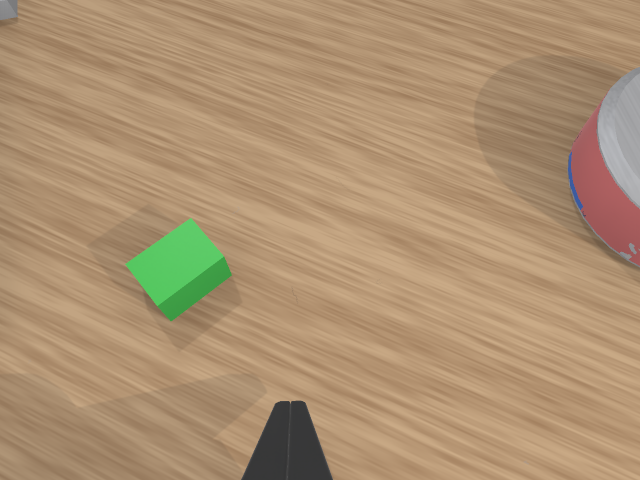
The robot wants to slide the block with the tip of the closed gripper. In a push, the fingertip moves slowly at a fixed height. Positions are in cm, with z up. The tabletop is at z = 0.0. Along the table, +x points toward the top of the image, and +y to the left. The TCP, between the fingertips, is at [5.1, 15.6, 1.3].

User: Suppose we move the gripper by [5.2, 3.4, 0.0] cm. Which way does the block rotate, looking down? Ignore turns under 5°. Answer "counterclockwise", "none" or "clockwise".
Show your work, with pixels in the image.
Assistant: The push goes from [290, 405] to [201, 258].
In the image, it goes mostly up.
The center of mass is at [180, 269].
The push's line passes right of the center of mass.
Pushing up, right of the center of mass, turns it counterclockwise.
Answer: counterclockwise
